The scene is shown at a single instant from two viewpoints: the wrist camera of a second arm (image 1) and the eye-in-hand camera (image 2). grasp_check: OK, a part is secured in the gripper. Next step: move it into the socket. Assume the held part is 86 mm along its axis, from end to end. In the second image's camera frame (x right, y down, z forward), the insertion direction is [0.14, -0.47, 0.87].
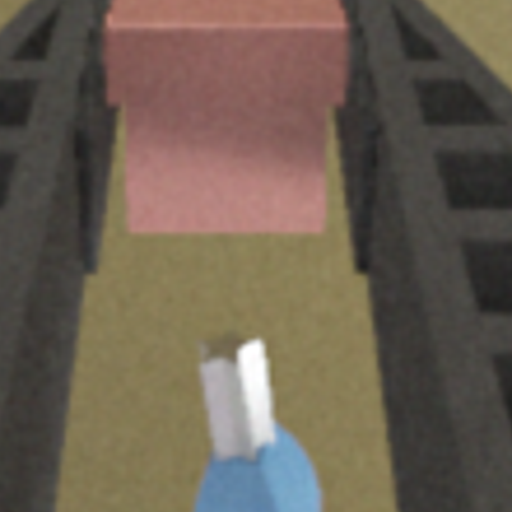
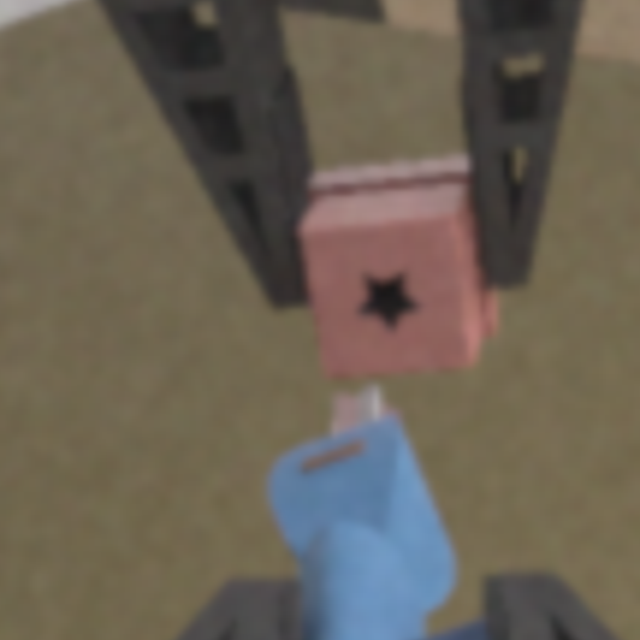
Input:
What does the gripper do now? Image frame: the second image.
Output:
Swing the part's rear end 7 degrees left and 4 degrees away from the camera, pivoting on its leading end. Twist it 13 degrees clockwise, as seen from its rear end. Shift the part 2.2 mm left and 4.3 mm toward the camera. Then guide it straight in.
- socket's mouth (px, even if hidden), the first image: (226, 182)
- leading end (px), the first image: (225, 347)
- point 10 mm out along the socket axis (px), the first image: (226, 259)
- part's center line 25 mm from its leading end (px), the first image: (252, 507)
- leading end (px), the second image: (364, 411)
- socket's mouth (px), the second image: (387, 300)
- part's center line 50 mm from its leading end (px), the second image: (361, 622)
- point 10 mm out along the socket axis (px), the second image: (377, 326)
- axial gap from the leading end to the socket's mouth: 25.8 mm
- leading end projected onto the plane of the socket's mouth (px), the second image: (392, 335)
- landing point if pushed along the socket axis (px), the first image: (225, 161)
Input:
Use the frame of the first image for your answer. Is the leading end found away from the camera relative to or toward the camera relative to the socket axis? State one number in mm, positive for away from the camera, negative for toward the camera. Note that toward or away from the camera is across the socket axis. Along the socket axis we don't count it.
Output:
4.8
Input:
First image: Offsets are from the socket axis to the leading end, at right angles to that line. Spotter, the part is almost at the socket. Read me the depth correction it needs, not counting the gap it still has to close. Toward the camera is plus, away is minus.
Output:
+4.8 mm
